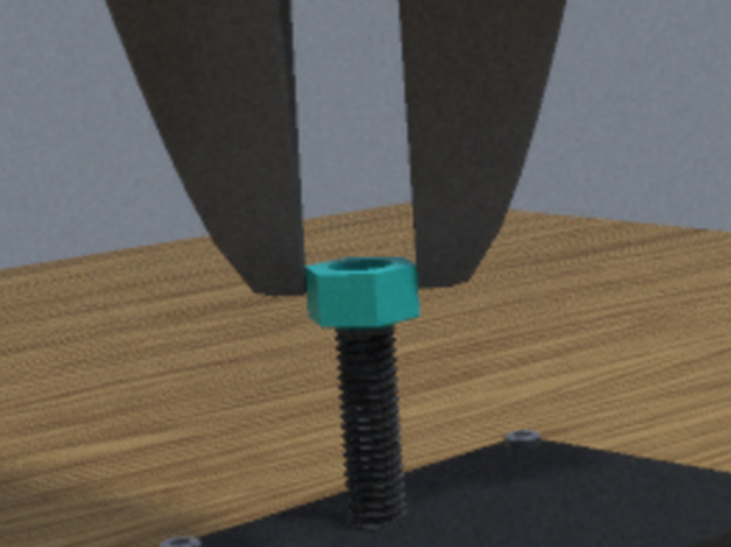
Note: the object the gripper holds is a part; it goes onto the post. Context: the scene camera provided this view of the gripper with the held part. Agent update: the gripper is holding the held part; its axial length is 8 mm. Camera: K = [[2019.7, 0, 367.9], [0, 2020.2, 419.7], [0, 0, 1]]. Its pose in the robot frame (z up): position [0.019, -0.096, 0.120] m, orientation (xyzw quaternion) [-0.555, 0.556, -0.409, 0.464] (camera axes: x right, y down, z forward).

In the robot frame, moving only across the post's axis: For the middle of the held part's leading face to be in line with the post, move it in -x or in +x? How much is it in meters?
Unclear from this view: probably between 0.0030 m -x and 0.0070 m +x. I'd look again from closer, or from another side.

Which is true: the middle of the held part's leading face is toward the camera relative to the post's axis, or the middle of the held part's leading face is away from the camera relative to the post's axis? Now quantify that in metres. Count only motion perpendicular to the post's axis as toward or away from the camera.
Can't tell exactly from this view: probably between 0.0020 m toward and 0.0090 m away. A closer look or another angle would help.

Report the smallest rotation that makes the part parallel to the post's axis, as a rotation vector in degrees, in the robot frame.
[0, 0, 0]

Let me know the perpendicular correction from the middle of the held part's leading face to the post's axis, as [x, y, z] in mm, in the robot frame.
[-0.1, 0.0, 0.0]

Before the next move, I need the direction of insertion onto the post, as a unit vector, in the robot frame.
[0.00, 0.00, -1.00]

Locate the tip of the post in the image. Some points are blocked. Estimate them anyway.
x=364, y=325

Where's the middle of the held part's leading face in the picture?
x=363, y=318

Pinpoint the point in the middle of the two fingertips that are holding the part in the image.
x=361, y=290

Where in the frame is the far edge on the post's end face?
x=364, y=320

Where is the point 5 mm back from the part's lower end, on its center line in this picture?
x=361, y=287

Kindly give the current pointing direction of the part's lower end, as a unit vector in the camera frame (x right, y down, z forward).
[0.06, 0.97, 0.23]

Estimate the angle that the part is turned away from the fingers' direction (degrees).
0

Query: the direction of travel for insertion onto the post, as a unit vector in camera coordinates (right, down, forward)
[0.06, 0.97, 0.23]

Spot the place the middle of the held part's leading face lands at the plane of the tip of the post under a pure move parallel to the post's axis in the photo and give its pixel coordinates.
x=364, y=325
